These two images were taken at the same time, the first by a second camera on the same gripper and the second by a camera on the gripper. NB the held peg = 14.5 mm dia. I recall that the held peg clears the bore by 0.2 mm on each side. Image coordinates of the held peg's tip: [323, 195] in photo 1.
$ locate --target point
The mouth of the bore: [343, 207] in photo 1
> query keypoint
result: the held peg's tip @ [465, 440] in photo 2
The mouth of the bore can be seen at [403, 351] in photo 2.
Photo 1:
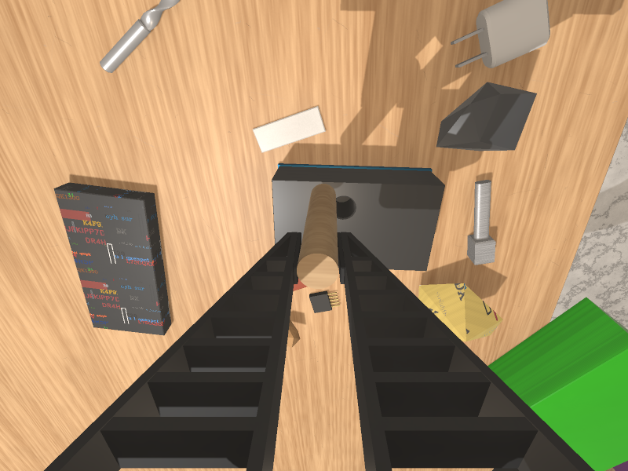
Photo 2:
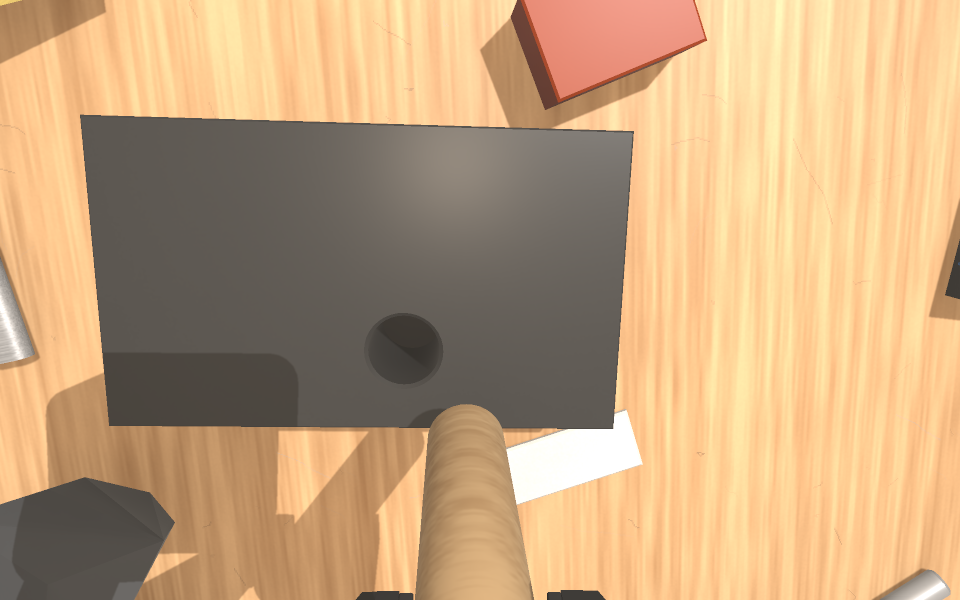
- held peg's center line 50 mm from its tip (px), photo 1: [320, 233]
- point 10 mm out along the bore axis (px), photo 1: [344, 214]
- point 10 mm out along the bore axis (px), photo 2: [400, 365]
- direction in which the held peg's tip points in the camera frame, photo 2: [-0.05, -0.22, 0.97]
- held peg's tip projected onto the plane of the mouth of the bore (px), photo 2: [464, 411]
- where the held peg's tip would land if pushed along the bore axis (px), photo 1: [323, 187]

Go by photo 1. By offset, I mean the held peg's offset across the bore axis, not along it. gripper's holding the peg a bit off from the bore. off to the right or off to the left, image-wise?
to the left

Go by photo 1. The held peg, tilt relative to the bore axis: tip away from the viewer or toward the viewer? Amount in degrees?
away, 1.0°

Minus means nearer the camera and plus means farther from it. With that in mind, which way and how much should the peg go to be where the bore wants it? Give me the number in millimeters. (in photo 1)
+13.9 mm

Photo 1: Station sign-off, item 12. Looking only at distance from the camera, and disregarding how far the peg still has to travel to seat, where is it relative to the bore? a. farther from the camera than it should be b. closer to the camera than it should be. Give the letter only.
b

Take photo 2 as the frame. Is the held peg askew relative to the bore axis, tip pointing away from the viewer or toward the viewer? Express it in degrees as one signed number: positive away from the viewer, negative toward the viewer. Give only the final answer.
-1.0

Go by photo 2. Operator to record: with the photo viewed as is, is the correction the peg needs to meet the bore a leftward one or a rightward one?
Leftward

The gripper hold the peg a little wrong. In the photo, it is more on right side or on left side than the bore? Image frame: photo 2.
Right side

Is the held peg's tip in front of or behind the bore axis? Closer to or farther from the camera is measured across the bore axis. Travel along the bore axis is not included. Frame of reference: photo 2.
behind
